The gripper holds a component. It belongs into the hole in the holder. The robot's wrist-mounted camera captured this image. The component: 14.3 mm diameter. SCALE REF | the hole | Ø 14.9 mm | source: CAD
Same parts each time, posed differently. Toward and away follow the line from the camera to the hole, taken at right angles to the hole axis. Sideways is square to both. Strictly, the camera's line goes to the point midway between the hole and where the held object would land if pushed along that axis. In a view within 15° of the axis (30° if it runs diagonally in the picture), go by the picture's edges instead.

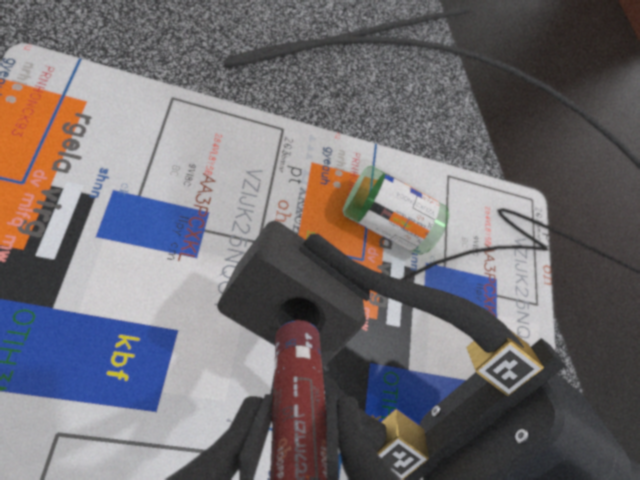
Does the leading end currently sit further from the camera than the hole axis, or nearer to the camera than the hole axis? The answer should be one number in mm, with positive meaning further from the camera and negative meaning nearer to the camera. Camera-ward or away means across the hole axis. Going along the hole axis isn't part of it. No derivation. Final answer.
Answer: 2.7
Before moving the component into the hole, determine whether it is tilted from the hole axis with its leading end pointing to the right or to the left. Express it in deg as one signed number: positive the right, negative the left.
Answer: -6
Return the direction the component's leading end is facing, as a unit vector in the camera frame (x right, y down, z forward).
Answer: [-0.07, -0.51, 0.86]

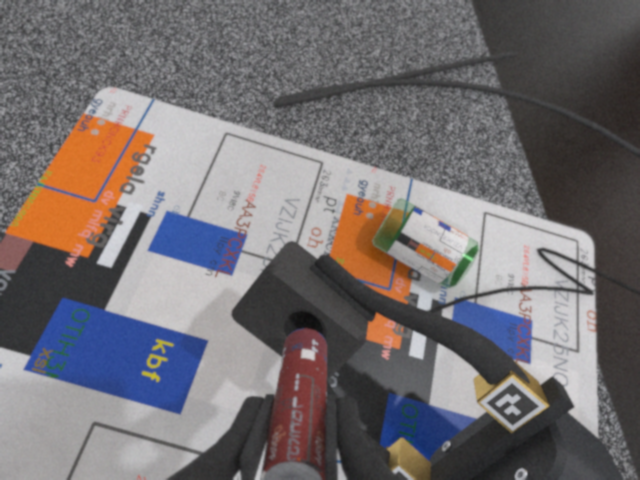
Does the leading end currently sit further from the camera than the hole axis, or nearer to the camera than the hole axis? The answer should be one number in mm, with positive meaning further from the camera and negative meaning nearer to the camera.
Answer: -3.1
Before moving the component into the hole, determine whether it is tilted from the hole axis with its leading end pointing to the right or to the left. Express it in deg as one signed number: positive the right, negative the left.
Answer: -9
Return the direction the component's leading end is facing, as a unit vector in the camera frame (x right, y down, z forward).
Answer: [0.02, -0.36, 0.93]

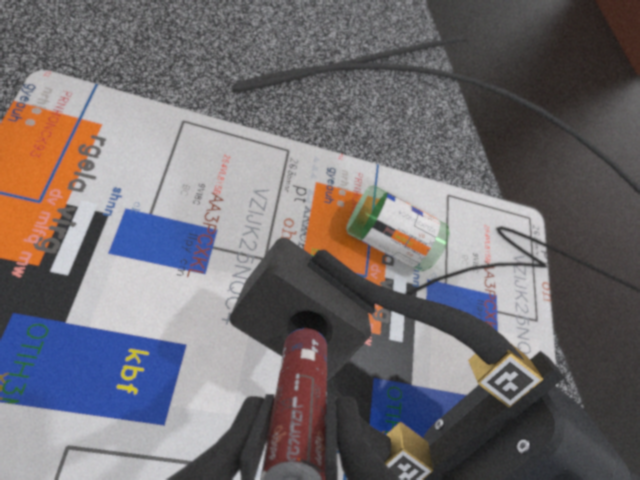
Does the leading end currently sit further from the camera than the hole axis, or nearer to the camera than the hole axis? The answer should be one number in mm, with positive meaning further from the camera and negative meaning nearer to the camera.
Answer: 0.0
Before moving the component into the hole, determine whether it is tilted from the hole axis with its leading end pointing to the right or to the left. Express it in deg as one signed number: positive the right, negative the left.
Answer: 0
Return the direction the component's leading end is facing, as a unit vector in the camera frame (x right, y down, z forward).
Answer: [0.02, -0.36, 0.93]

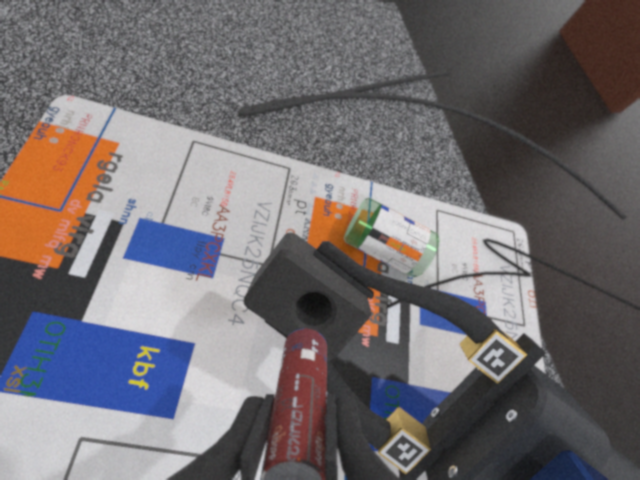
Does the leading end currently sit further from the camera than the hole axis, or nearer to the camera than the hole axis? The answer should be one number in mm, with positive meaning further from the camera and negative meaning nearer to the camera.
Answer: 1.1
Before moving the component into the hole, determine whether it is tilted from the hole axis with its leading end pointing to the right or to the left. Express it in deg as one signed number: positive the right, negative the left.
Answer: 1
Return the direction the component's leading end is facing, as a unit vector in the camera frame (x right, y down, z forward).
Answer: [0.02, -0.36, 0.93]

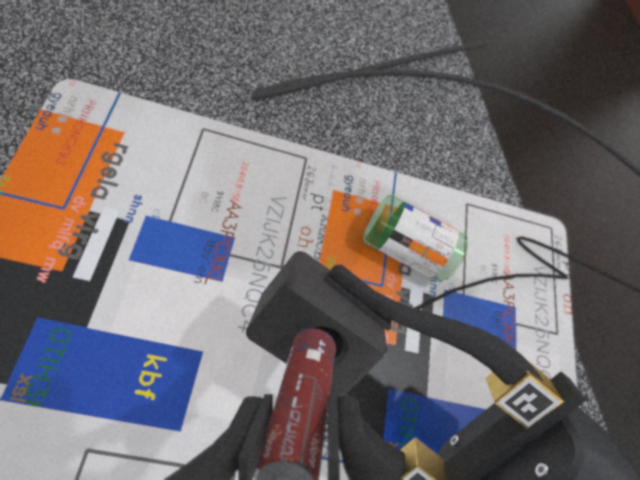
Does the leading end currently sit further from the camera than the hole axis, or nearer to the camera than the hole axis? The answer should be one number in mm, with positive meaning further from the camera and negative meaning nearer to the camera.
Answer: -5.1
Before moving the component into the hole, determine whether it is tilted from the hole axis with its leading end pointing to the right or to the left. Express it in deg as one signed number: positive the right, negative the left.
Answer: 3
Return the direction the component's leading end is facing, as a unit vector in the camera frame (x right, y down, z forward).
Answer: [0.11, -0.36, 0.93]

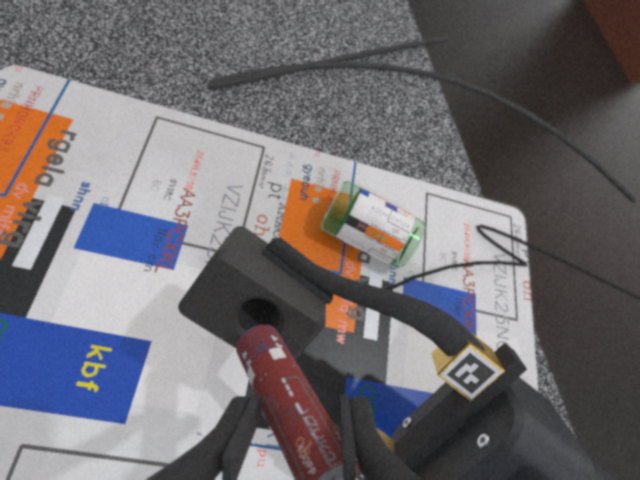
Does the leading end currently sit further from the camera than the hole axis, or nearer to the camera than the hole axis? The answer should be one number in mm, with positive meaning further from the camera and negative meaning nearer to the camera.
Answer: 1.9
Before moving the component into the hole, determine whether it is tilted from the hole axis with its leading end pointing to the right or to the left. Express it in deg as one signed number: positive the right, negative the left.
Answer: -31
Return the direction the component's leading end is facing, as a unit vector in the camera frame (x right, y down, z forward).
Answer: [-0.47, -0.46, 0.75]

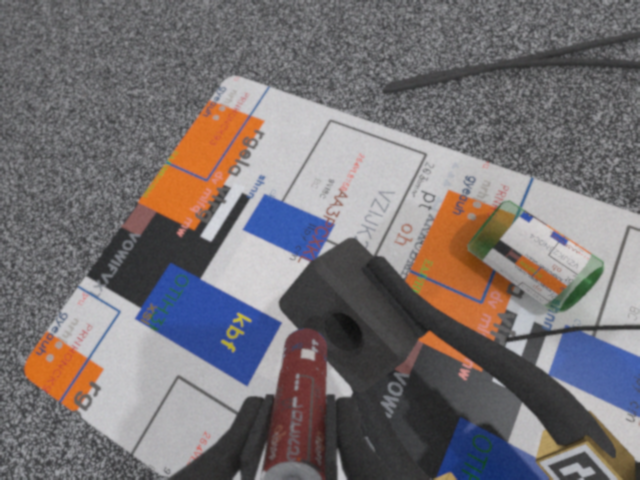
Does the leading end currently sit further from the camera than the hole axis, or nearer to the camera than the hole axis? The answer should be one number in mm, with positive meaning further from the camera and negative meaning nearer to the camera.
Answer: 5.4
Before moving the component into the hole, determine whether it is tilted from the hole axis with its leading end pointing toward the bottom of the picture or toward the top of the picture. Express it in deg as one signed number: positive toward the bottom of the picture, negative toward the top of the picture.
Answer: -23
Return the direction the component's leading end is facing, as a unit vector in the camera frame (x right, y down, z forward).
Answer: [0.02, -0.36, 0.93]

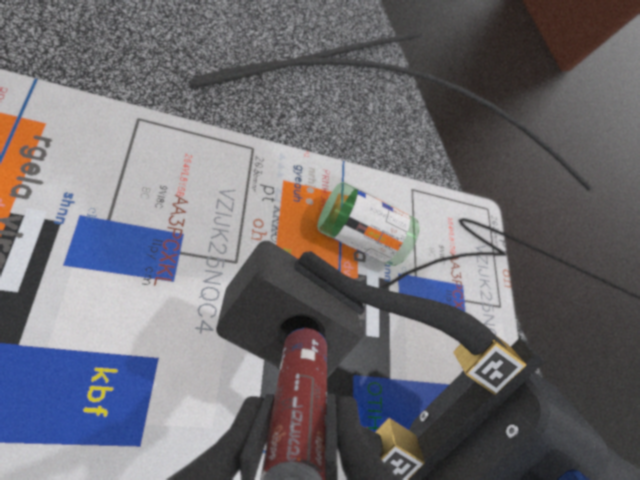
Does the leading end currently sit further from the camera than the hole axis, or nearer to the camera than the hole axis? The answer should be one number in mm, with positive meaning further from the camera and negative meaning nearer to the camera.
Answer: 0.8
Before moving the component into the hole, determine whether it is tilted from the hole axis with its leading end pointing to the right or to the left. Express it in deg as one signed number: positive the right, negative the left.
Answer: 7
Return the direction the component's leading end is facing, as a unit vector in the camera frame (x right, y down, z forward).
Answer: [0.02, -0.36, 0.93]
